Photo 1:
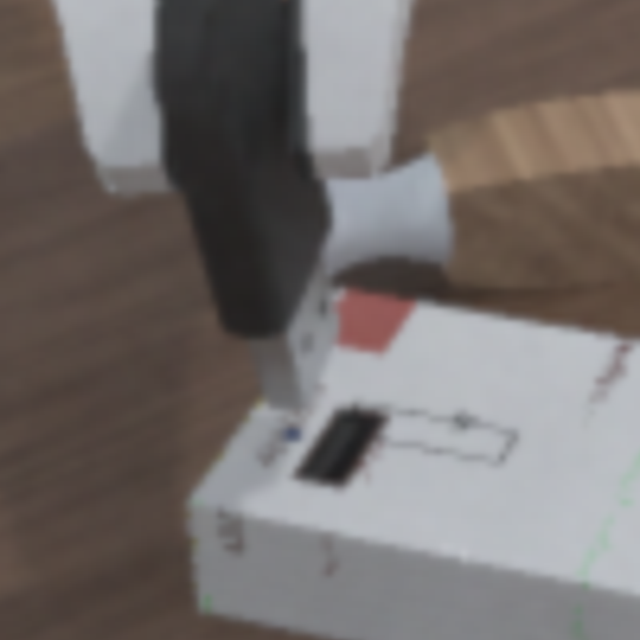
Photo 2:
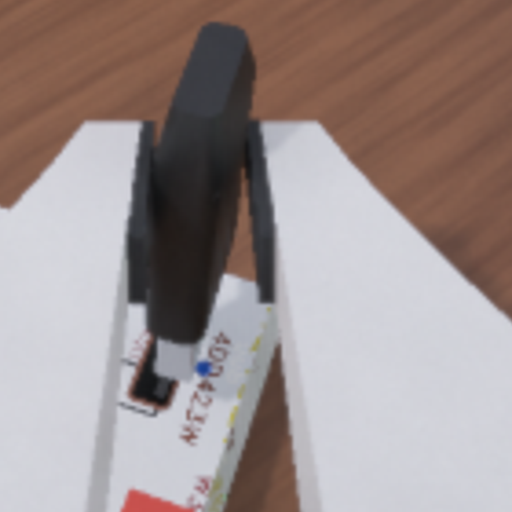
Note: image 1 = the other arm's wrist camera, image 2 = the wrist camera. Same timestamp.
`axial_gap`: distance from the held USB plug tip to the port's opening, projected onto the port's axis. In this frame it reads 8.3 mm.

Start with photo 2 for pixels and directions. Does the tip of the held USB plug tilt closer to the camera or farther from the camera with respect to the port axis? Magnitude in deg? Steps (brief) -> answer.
Tip at [186, 337]
30 mm back along its center line: [201, 173]
If it were straight, that would be at [164, 205]
The difference has a component of 26.9 px farther from the camera
At about 8.11 px/mm, that's 26.9 / 8.11 = 3.3 mm
Its top leans asin(3.3 / 30) = 6° that way, so its tip points closer to the camera
=> 6° closer
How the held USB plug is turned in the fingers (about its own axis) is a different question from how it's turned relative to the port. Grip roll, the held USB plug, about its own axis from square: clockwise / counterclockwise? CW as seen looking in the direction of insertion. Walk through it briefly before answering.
Across its tip, its midline runs from [168, 332] to [204, 342]
Square in the fingers, that would run from [167, 336] to [204, 337]
So it's rolled about 15° clockwise
=> Clockwise
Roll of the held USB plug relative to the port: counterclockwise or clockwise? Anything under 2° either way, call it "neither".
Counterclockwise
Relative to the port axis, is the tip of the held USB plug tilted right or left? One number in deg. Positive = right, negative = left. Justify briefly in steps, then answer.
Tip at [186, 337]
30 mm back along its center line: [201, 173]
If it were straight, that would be at [164, 205]
The difference has a component of 43.4 px right
At about 9.42 px/mm, that's 43.4 / 9.42 = 4.6 mm
Its top leans asin(4.6 / 30) = 9° that way, so its tip points left
=> -9
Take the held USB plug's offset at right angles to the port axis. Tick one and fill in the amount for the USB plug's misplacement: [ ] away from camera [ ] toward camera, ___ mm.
Toward camera, 2.1 mm
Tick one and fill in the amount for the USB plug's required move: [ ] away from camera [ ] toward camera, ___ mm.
Away from camera, 2.1 mm
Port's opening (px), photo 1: [342, 446]
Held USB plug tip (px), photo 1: [304, 368]
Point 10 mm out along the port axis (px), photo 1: [337, 362]
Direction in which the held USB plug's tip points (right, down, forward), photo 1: [0.13, 0.68, 0.72]
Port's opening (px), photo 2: [165, 356]
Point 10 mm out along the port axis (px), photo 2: [158, 319]
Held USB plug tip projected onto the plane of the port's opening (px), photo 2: [191, 367]
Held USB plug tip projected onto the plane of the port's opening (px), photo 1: [308, 437]
